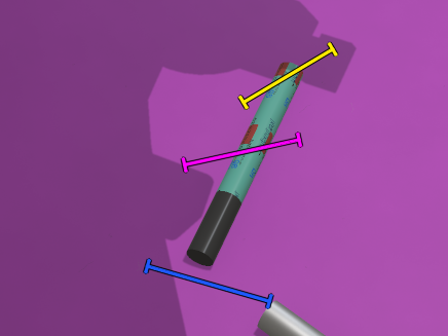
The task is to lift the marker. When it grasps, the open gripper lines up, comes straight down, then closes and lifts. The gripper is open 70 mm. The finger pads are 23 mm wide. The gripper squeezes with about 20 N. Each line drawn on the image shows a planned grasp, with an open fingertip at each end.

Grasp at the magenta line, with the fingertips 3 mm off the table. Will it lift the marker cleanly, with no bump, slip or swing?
Yes
